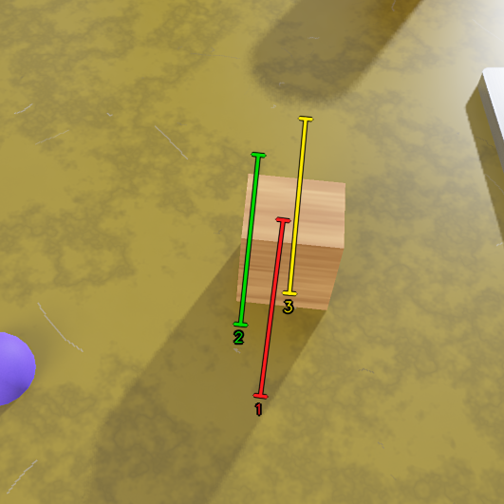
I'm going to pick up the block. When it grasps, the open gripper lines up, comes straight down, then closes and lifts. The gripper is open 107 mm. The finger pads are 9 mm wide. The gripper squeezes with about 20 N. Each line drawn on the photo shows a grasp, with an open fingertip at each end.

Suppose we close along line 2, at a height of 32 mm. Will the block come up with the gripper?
Yes.
